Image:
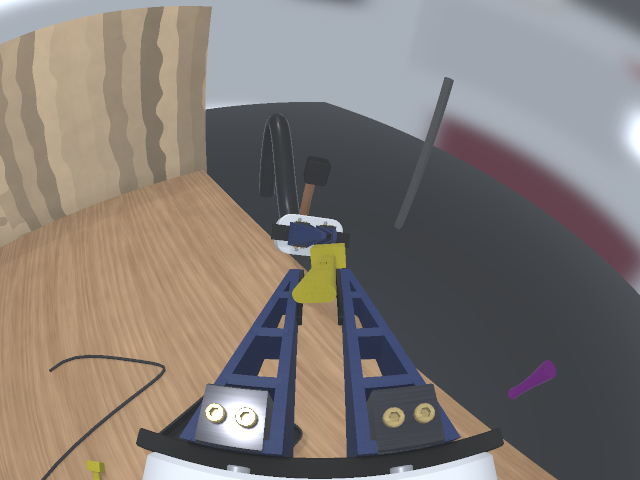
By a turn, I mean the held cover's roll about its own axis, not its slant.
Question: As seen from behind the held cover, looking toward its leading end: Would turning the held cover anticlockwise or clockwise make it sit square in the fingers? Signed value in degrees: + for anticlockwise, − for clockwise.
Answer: -4.7
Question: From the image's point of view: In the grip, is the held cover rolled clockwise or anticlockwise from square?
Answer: Anticlockwise
